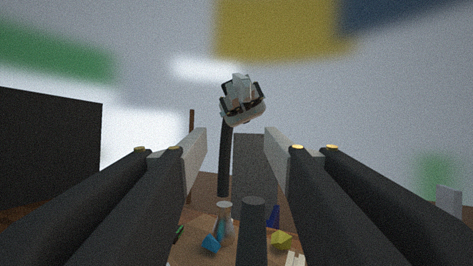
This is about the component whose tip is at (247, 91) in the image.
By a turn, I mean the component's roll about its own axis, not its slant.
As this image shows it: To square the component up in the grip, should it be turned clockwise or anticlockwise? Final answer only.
anticlockwise
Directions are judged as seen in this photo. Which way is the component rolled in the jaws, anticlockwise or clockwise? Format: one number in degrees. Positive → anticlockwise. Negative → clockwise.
-18
